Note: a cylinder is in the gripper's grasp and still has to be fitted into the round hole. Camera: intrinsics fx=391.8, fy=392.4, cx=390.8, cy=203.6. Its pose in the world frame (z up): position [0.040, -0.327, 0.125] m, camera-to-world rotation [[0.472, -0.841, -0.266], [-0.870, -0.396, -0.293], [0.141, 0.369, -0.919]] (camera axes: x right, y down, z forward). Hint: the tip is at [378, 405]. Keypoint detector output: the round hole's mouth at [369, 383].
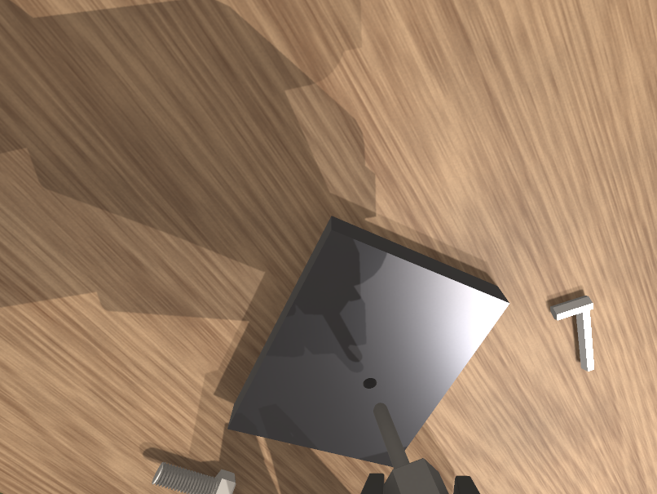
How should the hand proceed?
Swing the cylinder's back end 11° left, pivoting on its tip. Move the cylinder 2.1 mm left and 0.9 mm away from the camera. Then push it straight in.
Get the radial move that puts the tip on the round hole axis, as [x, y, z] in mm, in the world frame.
[-1.9, 1.3, 0.0]
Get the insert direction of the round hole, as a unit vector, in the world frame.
[0.00, 0.00, -1.00]
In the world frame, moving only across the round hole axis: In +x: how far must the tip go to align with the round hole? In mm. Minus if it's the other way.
-1.9
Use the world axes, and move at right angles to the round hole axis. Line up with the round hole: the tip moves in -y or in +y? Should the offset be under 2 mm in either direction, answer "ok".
ok
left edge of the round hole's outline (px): [362, 384]
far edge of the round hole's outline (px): [370, 388]
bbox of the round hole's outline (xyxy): [362, 377, 376, 388]
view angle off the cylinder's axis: 50°
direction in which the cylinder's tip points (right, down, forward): [-0.33, -0.34, 0.88]
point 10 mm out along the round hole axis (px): [372, 405]
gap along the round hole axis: 11.2 mm
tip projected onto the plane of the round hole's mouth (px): [375, 380]
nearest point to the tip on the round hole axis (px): [372, 408]
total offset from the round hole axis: 2.3 mm
